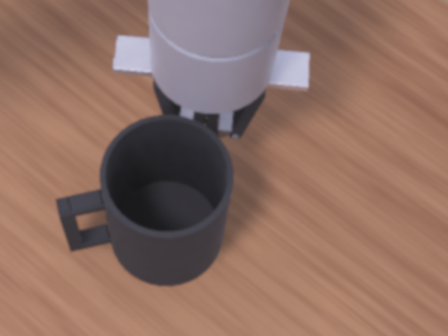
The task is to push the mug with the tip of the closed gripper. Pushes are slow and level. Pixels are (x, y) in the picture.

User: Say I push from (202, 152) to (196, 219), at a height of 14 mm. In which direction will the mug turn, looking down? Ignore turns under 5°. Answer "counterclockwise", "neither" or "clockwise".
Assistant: clockwise
